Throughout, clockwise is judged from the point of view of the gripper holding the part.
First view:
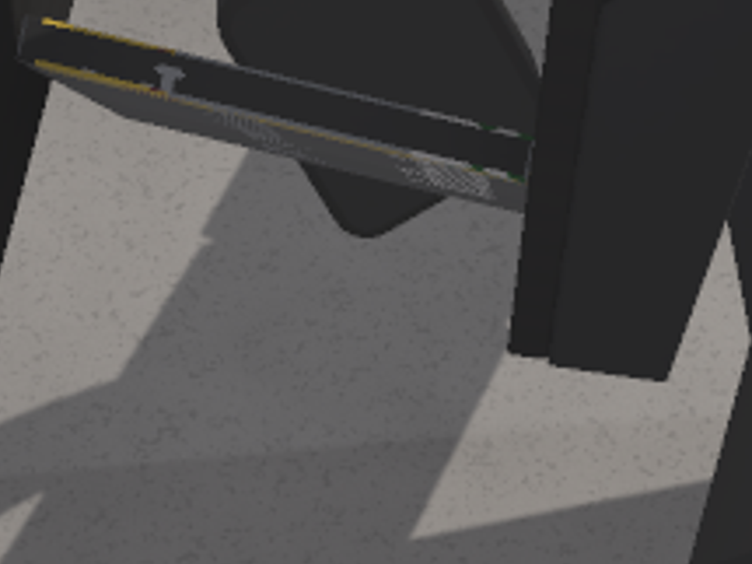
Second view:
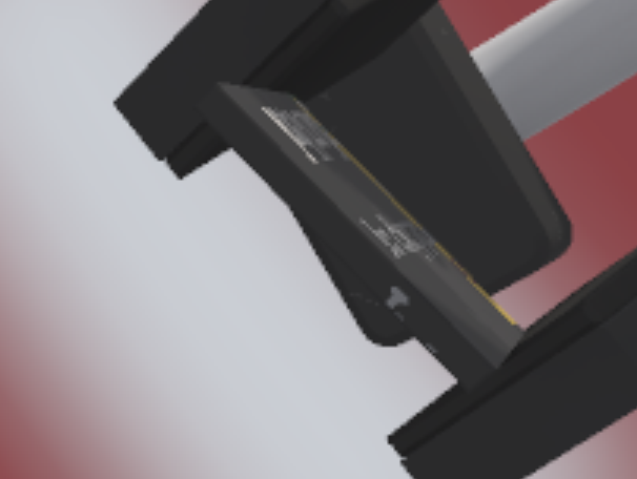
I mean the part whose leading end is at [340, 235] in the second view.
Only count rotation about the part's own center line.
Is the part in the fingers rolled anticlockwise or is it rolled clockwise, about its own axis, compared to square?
Clockwise
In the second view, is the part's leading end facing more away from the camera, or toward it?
Toward
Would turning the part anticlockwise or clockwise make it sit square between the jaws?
Anticlockwise
